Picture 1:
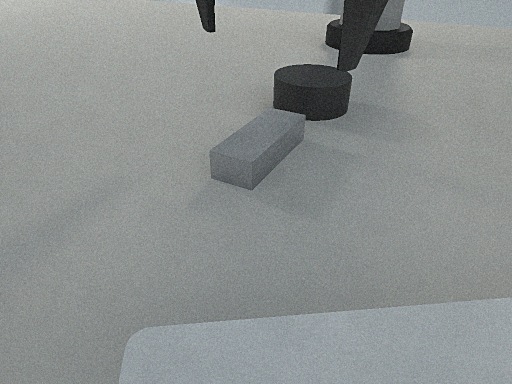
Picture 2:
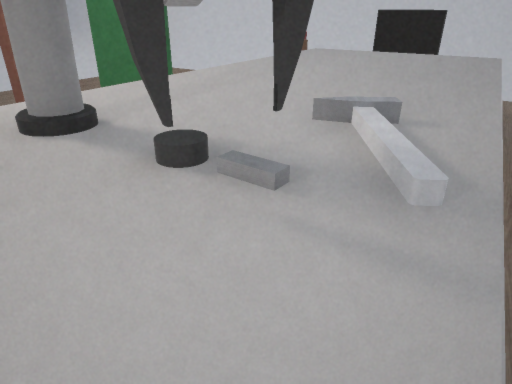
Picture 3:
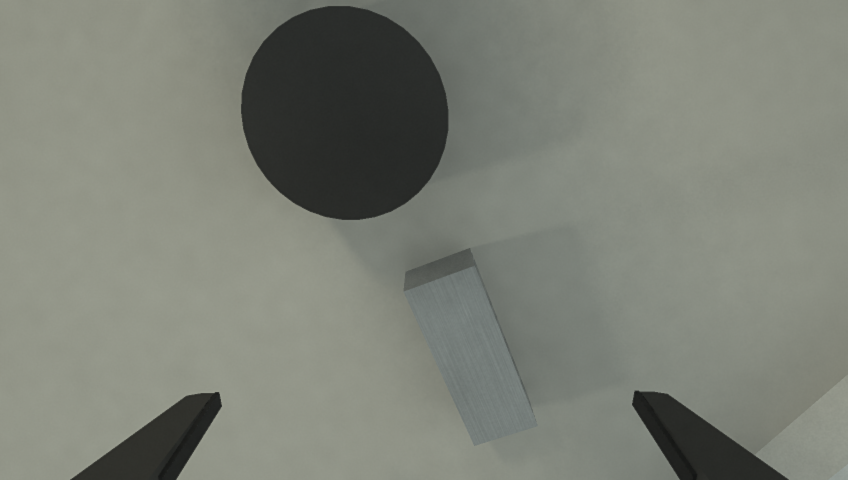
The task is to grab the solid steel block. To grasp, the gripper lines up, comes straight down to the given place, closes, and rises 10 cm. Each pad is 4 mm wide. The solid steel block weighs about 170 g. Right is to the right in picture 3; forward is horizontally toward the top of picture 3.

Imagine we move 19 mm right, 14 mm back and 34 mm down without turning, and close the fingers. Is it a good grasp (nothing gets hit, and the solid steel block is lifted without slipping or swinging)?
No.

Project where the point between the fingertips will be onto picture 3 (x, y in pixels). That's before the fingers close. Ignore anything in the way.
[488, 363]

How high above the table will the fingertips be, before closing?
17 mm

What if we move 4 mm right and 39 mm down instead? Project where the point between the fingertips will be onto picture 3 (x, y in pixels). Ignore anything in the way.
[438, 316]

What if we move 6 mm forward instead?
[426, 374]
